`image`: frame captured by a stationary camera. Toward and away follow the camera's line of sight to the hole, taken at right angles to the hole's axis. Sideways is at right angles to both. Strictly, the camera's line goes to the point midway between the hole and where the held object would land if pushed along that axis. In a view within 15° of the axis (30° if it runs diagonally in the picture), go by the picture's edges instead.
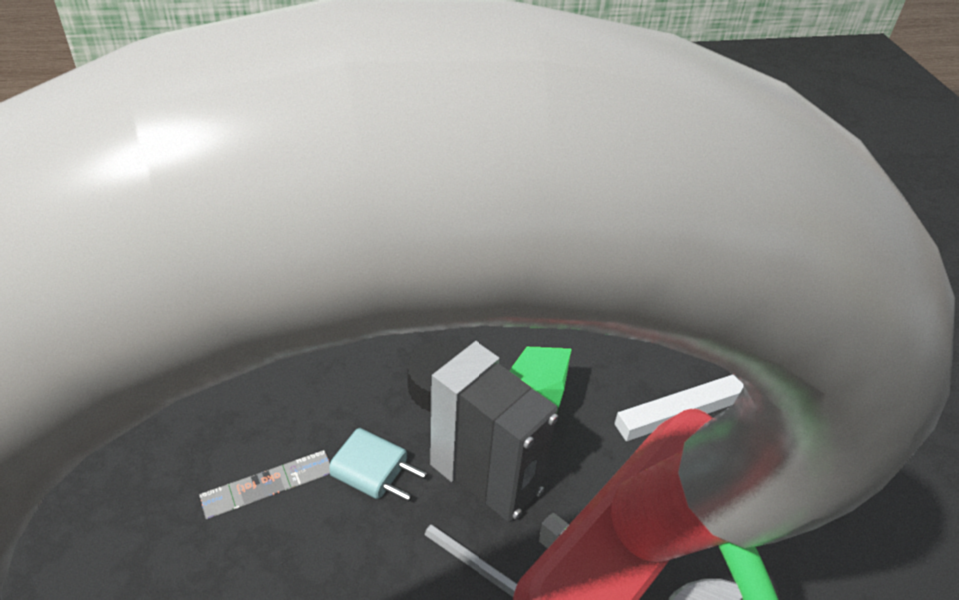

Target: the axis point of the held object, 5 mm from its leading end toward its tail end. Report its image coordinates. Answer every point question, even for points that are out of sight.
[553, 530]
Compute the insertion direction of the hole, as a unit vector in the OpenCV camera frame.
[-0.74, -0.49, 0.47]
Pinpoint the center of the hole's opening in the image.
[530, 473]
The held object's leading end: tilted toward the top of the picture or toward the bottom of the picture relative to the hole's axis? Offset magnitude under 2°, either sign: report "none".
none
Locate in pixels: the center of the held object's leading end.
[546, 525]
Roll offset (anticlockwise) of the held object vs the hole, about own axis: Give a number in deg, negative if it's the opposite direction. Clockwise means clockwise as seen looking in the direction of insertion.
+4
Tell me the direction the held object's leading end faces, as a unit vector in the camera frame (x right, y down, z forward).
[-0.73, -0.50, 0.47]
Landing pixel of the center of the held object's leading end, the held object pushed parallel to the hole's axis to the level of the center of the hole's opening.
[512, 497]
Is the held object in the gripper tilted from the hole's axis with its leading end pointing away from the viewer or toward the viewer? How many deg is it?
0°
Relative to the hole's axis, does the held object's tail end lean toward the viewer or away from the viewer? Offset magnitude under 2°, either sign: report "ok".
ok
